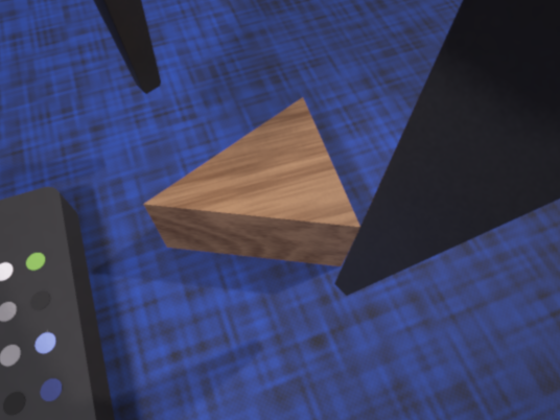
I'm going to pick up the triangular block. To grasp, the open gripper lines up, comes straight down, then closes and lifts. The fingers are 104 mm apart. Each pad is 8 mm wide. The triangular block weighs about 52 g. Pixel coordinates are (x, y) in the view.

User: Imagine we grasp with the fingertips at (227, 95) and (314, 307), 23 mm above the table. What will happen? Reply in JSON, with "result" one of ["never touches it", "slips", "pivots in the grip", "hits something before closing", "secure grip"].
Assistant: {"result": "secure grip"}
